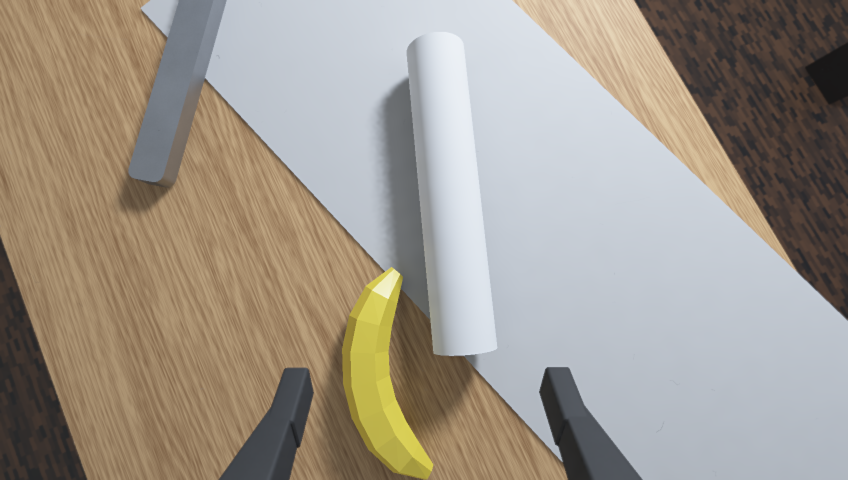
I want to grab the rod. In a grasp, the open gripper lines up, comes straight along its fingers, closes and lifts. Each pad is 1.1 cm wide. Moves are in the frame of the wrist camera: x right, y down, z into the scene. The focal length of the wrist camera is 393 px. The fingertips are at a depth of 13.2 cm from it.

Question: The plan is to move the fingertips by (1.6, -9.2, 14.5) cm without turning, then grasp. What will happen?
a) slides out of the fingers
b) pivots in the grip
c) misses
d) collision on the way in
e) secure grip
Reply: e

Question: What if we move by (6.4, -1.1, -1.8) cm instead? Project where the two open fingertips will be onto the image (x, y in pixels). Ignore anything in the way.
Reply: (516, 363) and (778, 362)

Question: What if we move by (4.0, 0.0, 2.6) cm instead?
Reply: (429, 357) and (620, 356)
